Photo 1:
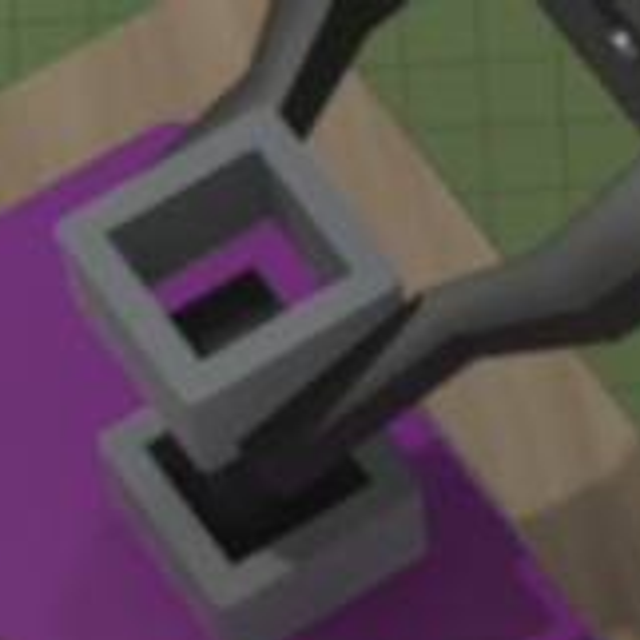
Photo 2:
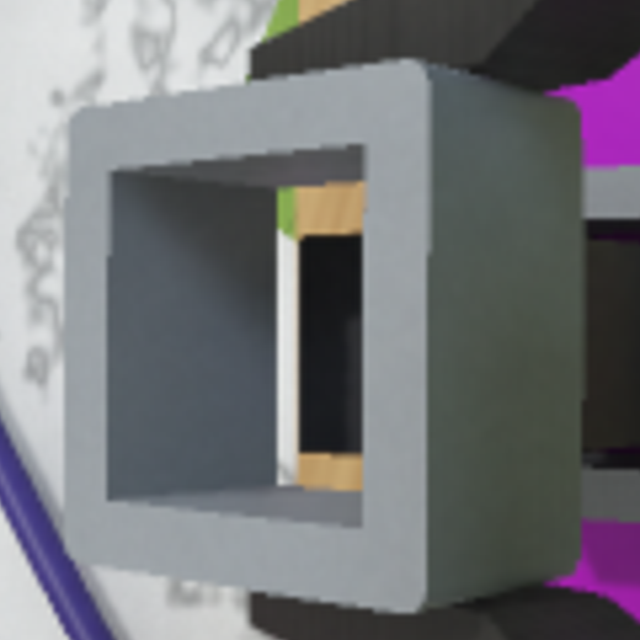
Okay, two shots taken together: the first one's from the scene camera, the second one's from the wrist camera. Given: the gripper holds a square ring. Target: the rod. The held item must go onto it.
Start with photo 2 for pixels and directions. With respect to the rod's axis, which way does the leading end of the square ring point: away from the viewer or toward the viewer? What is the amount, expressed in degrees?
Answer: toward, 0.3 degrees

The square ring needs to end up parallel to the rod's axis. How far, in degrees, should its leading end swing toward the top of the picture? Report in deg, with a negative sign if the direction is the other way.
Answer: 0.2

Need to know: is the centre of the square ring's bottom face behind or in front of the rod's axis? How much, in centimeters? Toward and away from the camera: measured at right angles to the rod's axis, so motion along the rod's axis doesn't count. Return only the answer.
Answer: in front, 0.2 cm

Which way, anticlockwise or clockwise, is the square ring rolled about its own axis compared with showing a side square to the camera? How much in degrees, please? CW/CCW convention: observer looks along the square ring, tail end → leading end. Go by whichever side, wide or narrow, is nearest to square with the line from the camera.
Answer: anticlockwise, 0.2 degrees
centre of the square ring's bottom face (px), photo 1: [243, 323]
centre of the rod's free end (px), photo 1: [233, 342]
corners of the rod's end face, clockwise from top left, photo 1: [143, 328], [253, 264], [323, 356], [213, 421]
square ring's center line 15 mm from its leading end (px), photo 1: [230, 261]
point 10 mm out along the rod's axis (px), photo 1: [224, 301]
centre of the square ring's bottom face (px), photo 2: [393, 337]
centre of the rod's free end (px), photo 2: [384, 344]
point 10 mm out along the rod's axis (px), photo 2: [294, 345]
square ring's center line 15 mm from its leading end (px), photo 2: [248, 335]
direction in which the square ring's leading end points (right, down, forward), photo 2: [0.63, 0.01, 0.78]
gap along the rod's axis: 0.2 cm
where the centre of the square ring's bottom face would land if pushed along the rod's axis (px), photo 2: [408, 337]
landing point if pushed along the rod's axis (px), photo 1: [245, 330]

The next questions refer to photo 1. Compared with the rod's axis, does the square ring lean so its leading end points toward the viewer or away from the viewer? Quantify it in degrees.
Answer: 0.0 degrees

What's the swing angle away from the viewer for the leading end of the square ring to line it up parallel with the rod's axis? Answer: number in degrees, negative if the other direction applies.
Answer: 0.0

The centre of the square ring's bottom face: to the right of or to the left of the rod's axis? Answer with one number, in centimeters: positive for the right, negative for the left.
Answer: 0.2
